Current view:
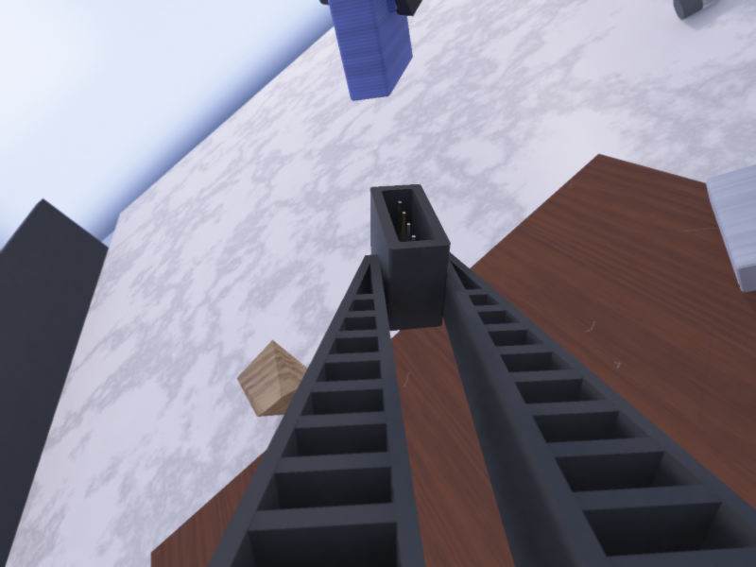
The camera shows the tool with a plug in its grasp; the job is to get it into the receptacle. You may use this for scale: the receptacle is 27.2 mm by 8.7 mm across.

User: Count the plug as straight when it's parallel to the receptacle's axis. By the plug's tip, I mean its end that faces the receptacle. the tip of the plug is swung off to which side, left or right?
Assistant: right

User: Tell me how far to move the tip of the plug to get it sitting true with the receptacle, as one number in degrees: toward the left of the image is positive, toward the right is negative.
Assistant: 11.3°

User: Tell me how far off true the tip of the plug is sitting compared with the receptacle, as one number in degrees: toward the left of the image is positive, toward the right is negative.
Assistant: -11.3°

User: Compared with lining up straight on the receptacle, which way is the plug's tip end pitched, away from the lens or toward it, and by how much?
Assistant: Away from the lens, 2.4°

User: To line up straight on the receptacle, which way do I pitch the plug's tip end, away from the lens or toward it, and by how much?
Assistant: Toward the lens, 2.4°

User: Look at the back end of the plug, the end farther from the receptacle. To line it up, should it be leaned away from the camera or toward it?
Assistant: Away

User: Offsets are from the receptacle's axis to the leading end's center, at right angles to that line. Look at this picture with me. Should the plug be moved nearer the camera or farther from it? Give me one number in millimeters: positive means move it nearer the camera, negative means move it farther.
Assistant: +4.9 mm

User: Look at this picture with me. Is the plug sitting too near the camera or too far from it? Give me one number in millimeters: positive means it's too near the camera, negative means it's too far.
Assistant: -4.9 mm

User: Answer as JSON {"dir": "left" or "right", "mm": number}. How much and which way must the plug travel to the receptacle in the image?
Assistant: {"dir": "right", "mm": 5.9}

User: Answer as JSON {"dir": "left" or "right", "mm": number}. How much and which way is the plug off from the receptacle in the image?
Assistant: {"dir": "left", "mm": 5.9}
